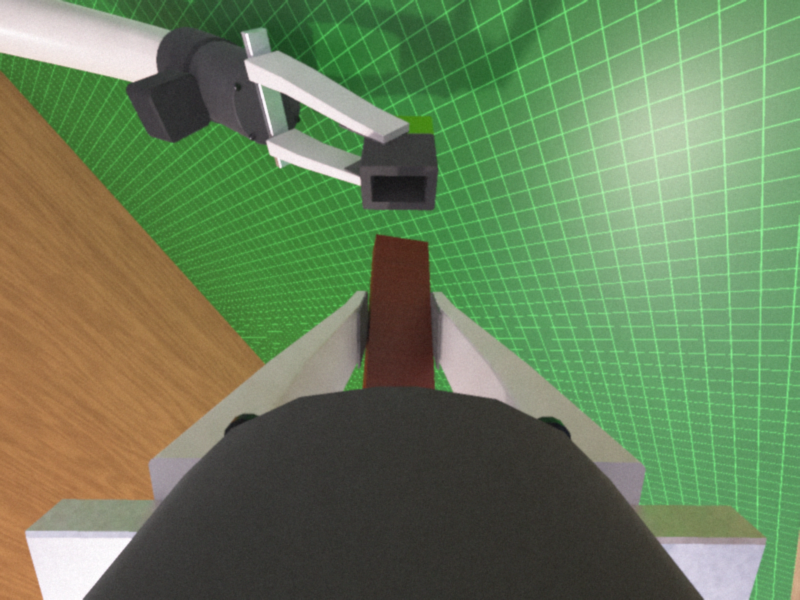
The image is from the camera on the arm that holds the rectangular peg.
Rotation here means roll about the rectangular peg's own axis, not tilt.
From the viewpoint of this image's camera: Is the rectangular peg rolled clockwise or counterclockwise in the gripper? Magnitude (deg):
Clockwise, 11°
